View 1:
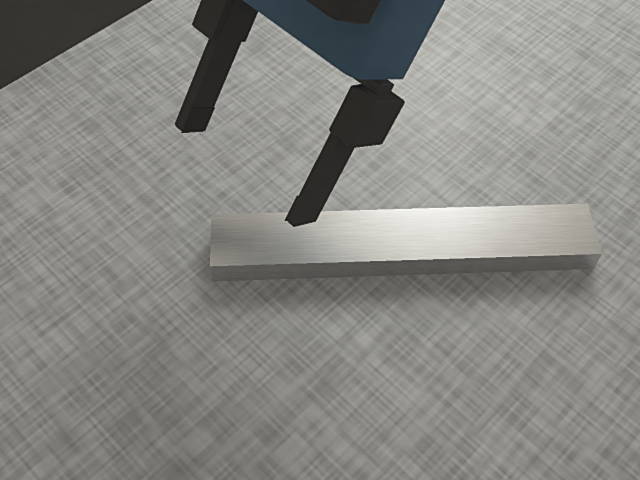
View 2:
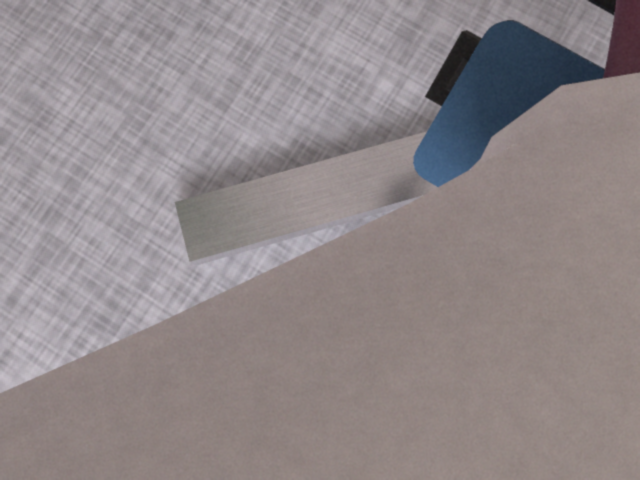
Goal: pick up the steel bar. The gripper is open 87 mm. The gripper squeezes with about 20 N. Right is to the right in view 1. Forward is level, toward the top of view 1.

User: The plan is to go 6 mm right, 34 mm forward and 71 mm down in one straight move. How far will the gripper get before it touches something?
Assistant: About 58 mm
